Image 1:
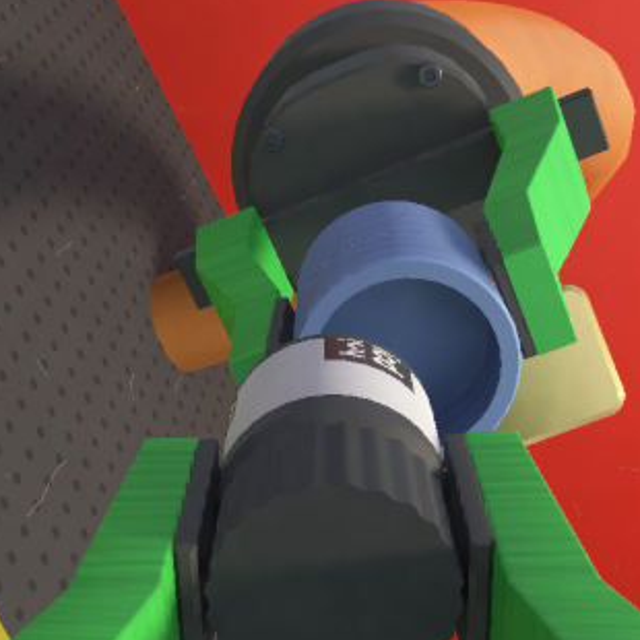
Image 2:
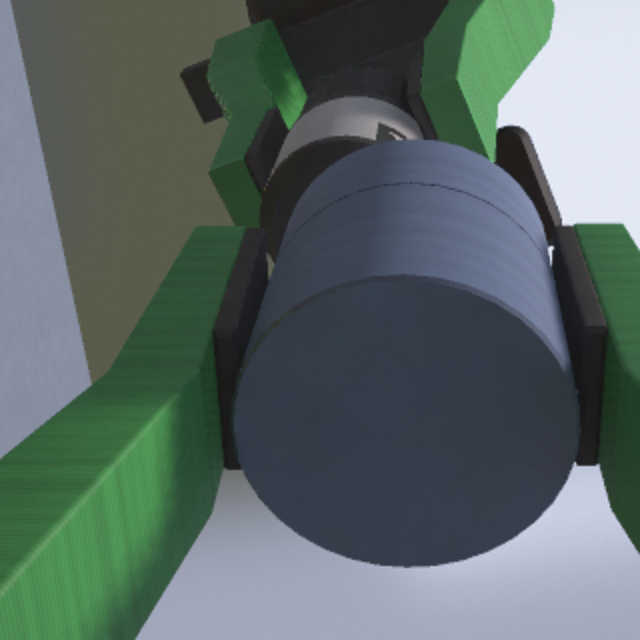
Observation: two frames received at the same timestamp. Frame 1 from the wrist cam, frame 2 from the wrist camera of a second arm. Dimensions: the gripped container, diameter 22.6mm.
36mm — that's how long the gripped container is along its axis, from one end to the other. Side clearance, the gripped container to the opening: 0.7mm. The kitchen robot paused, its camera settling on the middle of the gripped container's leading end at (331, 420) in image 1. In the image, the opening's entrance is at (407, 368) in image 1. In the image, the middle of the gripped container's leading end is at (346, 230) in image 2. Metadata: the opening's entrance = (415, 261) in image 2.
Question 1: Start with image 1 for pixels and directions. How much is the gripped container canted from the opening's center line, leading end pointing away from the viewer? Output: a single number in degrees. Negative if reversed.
0.0

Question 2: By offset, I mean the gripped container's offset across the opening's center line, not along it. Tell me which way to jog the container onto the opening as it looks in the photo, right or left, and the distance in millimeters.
Right, 9.7 millimeters

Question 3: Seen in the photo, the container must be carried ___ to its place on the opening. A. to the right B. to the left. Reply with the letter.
A
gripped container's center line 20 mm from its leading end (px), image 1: (332, 506)
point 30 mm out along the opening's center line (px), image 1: (428, 478)
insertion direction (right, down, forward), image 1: [-0.02, -0.35, 0.93]
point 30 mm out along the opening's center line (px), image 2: (421, 161)
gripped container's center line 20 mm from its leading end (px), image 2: (358, 170)
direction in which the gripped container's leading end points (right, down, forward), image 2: [-0.02, 0.37, -0.93]
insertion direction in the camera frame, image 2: [-0.02, 0.37, -0.93]
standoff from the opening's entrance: 15.0 mm
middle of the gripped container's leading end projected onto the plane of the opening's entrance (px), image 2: (334, 287)
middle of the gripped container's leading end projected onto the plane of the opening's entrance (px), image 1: (330, 371)

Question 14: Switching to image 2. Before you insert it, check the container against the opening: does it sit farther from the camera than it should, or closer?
Farther
